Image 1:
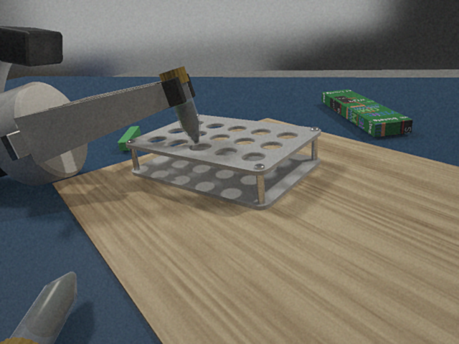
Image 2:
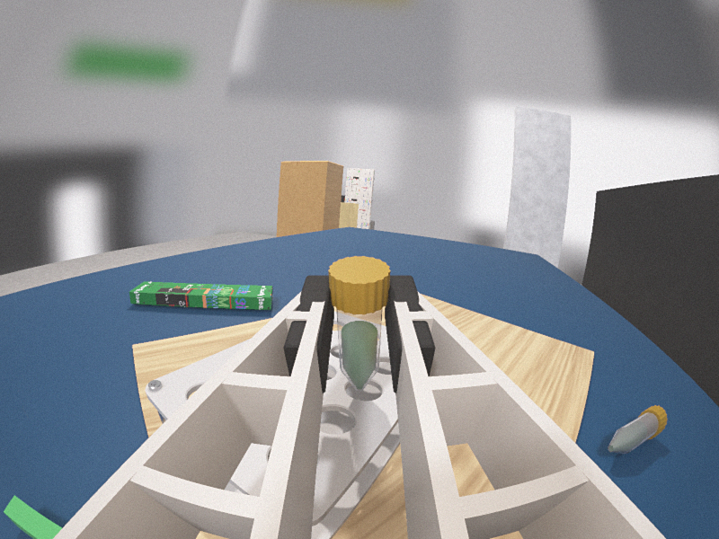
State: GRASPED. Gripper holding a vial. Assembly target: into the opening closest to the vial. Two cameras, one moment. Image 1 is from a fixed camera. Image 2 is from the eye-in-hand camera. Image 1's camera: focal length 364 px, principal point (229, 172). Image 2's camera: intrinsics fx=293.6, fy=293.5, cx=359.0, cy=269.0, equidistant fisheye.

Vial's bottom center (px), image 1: (197, 143)
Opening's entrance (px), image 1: (200, 146)
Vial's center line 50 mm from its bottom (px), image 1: (174, 78)
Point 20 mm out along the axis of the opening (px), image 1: (197, 121)
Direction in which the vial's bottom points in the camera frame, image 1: [0.30, 0.91, 0.28]
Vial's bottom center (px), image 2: (359, 387)
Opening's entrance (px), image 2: (364, 388)
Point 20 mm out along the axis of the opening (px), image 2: (368, 349)
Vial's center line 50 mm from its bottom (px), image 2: (359, 284)
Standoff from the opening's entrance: 2 mm
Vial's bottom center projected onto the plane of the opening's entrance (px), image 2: (359, 391)
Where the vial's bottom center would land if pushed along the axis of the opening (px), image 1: (197, 145)
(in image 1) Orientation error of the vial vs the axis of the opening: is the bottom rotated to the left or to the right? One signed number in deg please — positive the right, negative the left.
+12
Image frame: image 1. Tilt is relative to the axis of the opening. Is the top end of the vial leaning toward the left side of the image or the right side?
Left side
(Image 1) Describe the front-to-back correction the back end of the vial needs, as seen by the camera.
Leaning toward the camera
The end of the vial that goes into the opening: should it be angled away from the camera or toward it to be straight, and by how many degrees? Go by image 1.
Away from the camera, 8°
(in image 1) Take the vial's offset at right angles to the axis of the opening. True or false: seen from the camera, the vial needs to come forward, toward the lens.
True
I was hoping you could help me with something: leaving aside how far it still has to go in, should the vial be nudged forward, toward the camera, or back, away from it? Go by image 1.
forward
